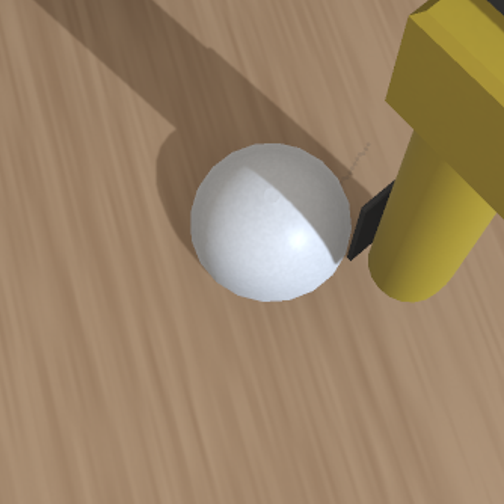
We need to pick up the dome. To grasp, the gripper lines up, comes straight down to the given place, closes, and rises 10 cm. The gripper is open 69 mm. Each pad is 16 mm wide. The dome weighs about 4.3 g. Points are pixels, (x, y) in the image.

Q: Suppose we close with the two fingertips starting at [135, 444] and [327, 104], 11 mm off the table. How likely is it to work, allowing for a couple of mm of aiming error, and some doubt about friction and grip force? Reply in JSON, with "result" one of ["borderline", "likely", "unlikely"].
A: {"result": "unlikely"}
